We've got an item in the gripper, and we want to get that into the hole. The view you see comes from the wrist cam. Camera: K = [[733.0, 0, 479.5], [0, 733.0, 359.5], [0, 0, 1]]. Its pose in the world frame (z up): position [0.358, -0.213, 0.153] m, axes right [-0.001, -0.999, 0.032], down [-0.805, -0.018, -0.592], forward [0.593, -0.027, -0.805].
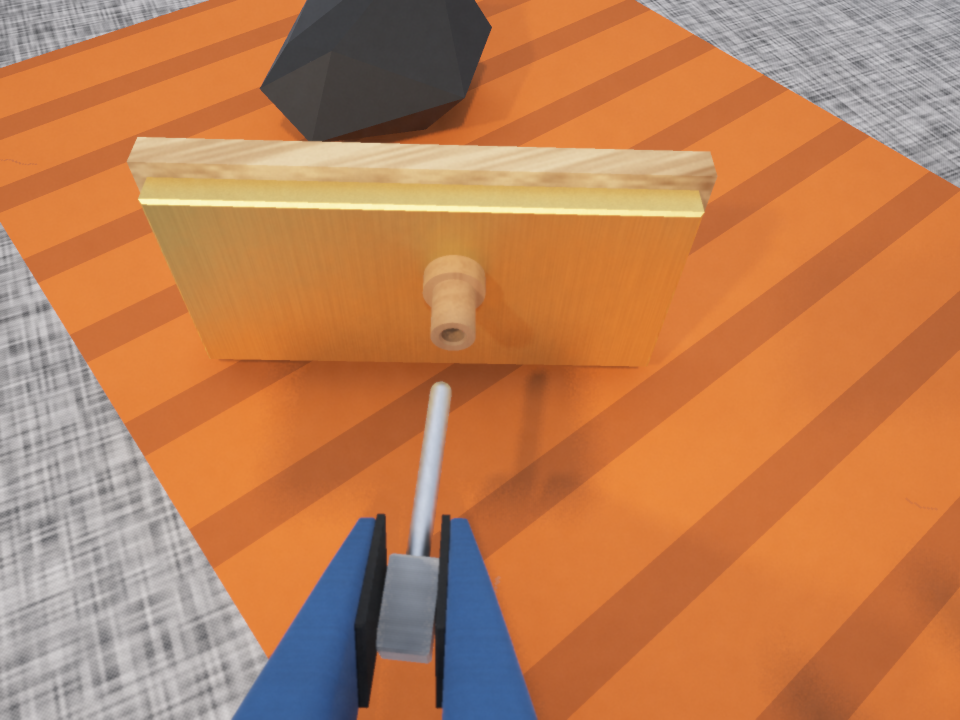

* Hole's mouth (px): (452, 337)
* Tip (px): (442, 383)
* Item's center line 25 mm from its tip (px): (425, 504)
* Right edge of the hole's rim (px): (464, 337)
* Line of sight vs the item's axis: 62°
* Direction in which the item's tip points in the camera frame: [0.10, -0.86, 0.51]
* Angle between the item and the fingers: 38°
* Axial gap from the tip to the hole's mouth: 7 mm
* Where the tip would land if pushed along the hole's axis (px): (443, 353)
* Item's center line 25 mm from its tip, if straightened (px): (438, 499)
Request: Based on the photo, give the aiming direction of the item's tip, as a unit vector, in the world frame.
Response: [0.99, -0.10, 0.10]
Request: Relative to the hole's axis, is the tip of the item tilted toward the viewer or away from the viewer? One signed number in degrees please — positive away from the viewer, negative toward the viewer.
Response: -6
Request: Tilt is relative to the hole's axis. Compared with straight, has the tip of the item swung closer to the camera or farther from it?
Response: closer
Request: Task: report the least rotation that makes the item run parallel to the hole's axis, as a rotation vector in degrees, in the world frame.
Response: [0, 6, 5]
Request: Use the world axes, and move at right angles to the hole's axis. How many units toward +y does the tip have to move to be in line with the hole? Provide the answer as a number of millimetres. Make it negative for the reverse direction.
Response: -2
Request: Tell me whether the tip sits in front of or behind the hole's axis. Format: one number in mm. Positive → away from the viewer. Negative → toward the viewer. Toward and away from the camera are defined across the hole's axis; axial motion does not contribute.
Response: 6
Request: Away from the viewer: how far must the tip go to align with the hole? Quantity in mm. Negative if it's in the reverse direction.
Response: -6
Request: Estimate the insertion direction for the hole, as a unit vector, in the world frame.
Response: [1.00, 0.00, 0.00]
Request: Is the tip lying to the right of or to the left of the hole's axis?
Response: Left
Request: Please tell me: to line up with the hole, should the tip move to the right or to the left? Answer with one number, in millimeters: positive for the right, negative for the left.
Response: 2
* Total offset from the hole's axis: 6 mm
